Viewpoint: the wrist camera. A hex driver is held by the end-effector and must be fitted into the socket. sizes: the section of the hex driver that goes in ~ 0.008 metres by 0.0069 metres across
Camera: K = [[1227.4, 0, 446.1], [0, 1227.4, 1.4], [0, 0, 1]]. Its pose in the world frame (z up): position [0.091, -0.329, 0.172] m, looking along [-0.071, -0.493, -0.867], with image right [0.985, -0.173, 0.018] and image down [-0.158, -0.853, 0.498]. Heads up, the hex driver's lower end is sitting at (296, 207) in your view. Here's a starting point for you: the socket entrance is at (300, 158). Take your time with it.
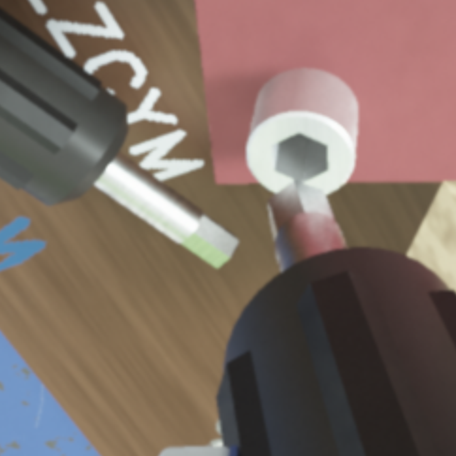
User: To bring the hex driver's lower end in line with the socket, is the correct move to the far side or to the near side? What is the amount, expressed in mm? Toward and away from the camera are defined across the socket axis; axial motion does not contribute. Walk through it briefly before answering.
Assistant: Tip at (296, 207), socket at (300, 158)
Gap along the axis ≈ 7.7 mm
Pushed straight in, it lands at (301, 169)
Its miss has a component of 11.2 px to the far side
Scale that way ≈ 6.16 px/mm
Offset = 11.2 / 6.16 = 1.8 mm
So: near side, 1.8 mm
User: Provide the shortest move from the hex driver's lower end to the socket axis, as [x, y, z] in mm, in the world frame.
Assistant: [0.3, 1.8, 0.0]
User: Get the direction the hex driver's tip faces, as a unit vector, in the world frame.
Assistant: [-0.28, -0.20, -0.94]
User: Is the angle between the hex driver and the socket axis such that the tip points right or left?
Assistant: left
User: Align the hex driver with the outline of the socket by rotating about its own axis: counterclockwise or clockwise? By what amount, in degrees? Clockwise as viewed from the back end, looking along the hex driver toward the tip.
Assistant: clockwise, 2 degrees
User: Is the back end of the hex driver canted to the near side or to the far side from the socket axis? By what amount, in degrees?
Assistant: near side, 16 degrees
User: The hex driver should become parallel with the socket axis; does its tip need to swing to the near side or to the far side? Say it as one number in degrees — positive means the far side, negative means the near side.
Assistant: -16
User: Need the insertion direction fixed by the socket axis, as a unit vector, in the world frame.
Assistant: [0.00, 0.00, -1.00]
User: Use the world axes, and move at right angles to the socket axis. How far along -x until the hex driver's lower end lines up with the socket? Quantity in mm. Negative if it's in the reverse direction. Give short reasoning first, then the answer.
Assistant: Move right ≈ -0.4 mm, along [0.94, -0.34, 0.00]
Move to the far side ≈ -1.8 mm, along [-0.34, -0.94, 0.00]
x: -0.4 × 0.94 + -1.8 × -0.34 = 0.2 mm
So: -0.2
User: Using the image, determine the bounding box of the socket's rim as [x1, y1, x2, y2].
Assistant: [271, 133, 328, 181]
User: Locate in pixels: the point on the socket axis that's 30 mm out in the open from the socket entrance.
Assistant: (276, 326)
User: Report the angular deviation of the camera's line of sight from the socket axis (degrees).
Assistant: 37 degrees
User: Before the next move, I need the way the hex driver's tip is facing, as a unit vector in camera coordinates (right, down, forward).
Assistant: [-0.25, -0.26, 0.93]
